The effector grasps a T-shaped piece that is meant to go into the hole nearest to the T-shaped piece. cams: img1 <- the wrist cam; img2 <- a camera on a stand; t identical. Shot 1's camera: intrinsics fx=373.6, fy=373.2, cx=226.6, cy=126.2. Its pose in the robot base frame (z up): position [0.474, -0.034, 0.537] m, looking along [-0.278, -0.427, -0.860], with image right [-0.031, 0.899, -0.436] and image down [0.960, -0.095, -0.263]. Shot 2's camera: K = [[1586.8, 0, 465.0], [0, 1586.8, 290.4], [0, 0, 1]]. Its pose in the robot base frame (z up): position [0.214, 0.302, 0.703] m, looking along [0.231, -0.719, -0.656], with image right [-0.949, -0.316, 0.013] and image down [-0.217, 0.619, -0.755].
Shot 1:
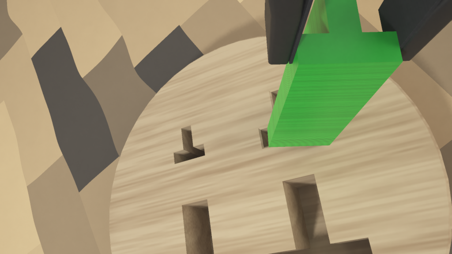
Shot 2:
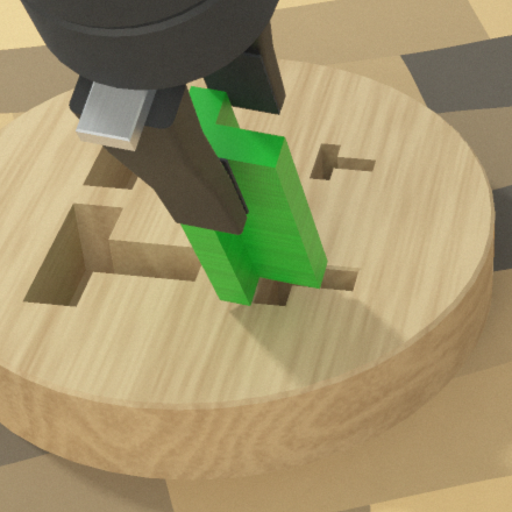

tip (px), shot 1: (296, 117)
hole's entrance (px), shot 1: (284, 113)
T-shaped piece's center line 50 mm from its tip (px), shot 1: (315, 76)
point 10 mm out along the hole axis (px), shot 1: (278, 108)
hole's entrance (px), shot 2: (309, 275)
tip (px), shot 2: (278, 266)
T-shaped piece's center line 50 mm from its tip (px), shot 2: (252, 203)
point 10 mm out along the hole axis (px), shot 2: (308, 254)
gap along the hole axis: 10 mm
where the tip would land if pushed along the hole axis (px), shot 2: (280, 288)
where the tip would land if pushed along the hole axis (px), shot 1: (301, 122)
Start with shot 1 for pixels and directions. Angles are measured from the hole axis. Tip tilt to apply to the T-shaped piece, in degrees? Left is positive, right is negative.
-26°
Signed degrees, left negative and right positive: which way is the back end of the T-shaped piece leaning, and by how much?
+26°
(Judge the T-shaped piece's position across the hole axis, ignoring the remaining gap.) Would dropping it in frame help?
No
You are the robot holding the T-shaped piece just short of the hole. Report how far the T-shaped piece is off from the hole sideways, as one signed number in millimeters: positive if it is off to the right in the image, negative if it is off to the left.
+10 mm
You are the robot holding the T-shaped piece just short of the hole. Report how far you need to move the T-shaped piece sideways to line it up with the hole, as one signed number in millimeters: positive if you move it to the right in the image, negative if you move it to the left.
-10 mm
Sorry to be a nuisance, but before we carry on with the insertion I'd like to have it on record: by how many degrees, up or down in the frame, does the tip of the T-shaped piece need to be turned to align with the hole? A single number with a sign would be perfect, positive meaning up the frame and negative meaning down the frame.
+3°
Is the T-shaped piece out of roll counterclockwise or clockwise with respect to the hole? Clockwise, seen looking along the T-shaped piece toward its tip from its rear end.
clockwise
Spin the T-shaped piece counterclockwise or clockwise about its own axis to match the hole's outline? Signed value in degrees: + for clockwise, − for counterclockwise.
-7
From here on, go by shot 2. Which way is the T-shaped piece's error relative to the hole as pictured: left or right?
Left
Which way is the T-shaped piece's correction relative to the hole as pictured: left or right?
Right
